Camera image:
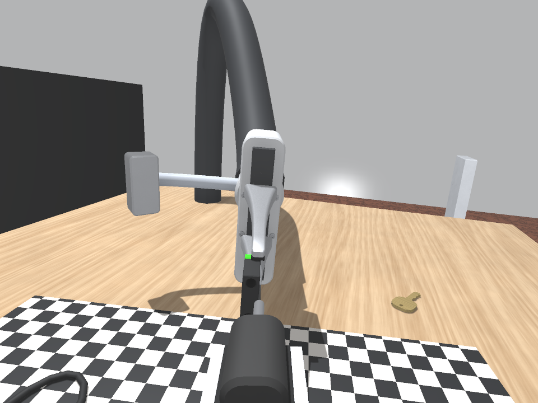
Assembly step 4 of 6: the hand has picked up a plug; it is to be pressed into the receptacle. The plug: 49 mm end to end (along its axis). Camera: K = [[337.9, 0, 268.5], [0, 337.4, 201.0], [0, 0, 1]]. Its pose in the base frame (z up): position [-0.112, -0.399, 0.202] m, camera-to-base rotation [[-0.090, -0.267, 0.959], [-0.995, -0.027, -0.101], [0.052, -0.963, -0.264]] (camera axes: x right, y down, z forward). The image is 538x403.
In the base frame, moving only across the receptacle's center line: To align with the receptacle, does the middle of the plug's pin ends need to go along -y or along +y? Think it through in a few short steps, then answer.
Move right ≈ -4.9 mm, along [-0.07, -1.00, 0.00]
Move to the far side ≈ -0.6 mm, along [0.03, -0.01, -1.00]
y: -4.9 × -1.0 + -0.6 × -0.01 = 4.9 mm
Answer: +y
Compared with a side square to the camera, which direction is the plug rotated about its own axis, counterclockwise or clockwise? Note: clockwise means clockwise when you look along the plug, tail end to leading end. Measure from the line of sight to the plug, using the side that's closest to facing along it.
Counterclockwise
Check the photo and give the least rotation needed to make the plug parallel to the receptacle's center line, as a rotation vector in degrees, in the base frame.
[0, 0, 1]
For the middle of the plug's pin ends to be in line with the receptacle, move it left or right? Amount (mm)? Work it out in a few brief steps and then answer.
Leading end at (259, 322), receptacle at (249, 301)
Gap along the axis ≈ 15.1 mm
Pushed straight in, it lands at (259, 302)
Its miss has a component of 10.3 px right
Scale that way ≈ 2.09 px/mm
Offset = 10.3 / 2.09 = 4.9 mm
Answer: Left, 4.9 mm
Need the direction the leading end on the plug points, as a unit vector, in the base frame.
[1.00, -0.09, 0.03]
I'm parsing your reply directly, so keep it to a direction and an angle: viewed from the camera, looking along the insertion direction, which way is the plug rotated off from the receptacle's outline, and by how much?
counterclockwise 5°
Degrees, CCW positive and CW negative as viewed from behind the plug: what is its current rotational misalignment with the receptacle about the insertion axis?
5°
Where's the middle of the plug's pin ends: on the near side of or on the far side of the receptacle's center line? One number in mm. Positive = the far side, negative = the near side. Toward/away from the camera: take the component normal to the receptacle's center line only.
0.6
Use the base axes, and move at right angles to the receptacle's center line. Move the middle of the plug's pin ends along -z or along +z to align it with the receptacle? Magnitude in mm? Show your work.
Move right ≈ -4.9 mm, along [-0.07, -1.00, 0.00]
Move to the far side ≈ -0.6 mm, along [0.03, -0.01, -1.00]
z: -4.9 × 0.0 + -0.6 × -1.0 = 0.6 mm
Answer: +z, 0.6 mm
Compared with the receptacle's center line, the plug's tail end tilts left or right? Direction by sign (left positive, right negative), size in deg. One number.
1
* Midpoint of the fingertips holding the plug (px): (257, 360)
